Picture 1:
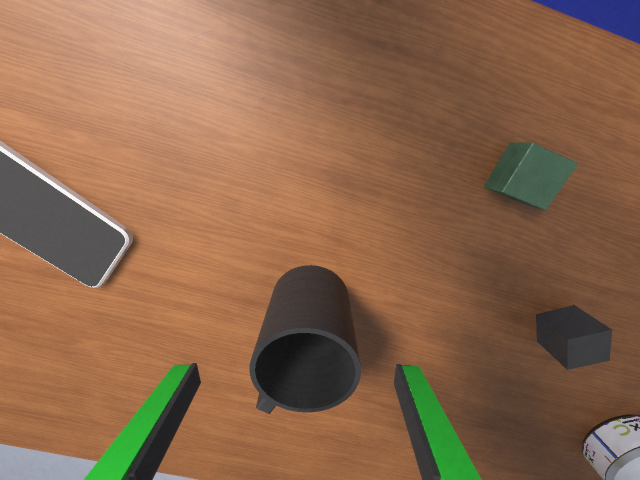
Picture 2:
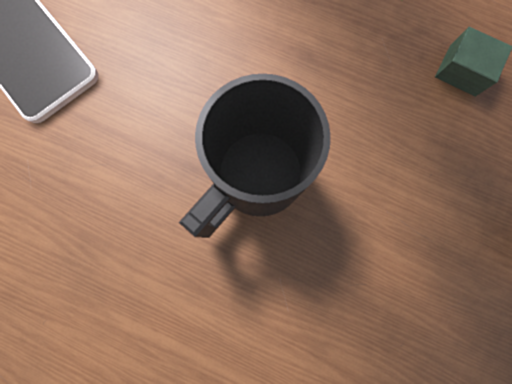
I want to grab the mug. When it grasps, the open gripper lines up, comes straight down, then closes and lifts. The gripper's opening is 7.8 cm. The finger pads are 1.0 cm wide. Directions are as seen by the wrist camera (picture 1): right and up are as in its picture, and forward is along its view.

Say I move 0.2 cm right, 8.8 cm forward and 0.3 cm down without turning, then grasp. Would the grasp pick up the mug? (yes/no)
yes

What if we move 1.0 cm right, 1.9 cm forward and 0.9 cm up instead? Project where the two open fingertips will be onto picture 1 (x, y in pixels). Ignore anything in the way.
(240, 333) and (405, 333)

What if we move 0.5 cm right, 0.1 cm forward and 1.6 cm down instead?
(212, 411) and (406, 412)

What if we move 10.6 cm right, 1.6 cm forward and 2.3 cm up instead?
(445, 304) and (615, 305)

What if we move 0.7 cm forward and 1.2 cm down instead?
(207, 391) and (389, 392)
